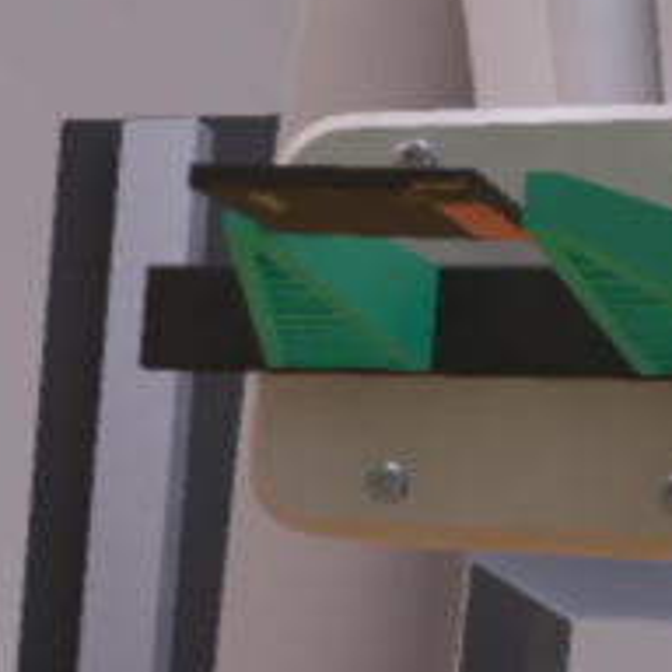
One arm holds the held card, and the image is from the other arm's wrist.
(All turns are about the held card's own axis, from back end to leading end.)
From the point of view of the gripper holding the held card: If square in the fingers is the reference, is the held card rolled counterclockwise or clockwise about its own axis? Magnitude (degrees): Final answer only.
2 degrees counterclockwise
